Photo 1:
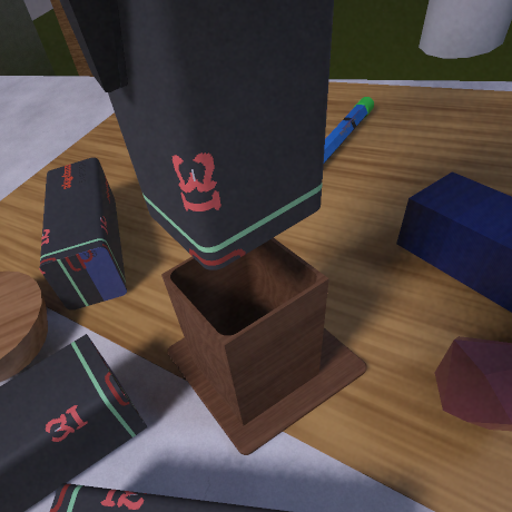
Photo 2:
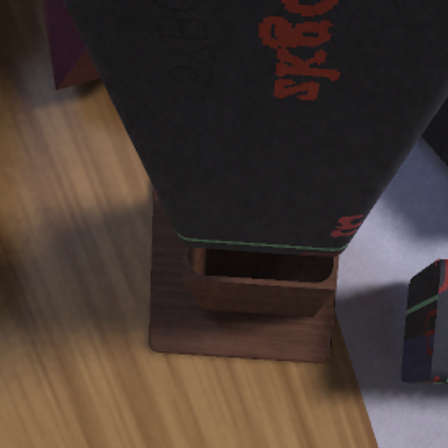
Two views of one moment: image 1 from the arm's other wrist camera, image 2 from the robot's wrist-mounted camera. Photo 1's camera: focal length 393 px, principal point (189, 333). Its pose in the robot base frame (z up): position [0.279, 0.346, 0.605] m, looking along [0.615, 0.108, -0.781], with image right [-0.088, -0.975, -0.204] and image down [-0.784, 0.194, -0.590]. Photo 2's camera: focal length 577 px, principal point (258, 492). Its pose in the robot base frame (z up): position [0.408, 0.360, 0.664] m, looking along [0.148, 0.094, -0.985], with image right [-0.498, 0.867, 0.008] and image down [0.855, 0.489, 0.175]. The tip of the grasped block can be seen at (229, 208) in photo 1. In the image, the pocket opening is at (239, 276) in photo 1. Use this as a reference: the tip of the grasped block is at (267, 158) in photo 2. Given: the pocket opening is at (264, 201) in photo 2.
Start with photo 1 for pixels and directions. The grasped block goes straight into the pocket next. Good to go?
Yes. It's lined up and straight, so slide it straight in.
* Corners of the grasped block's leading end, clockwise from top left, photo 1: (145, 211), (244, 156), (327, 205), (211, 275)
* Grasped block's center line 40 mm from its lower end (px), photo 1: (202, 27)
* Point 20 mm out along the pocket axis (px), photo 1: (232, 225)
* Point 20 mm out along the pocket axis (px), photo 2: (266, 170)
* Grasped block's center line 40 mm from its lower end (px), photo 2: (275, 34)
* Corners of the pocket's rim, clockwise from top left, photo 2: (194, 114), (344, 125), (331, 284), (187, 274)
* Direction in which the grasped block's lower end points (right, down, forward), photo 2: [-0.01, -0.18, 0.98]
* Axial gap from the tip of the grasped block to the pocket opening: 25.6 mm
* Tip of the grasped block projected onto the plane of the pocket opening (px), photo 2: (264, 201)
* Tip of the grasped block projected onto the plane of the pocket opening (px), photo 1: (239, 276)
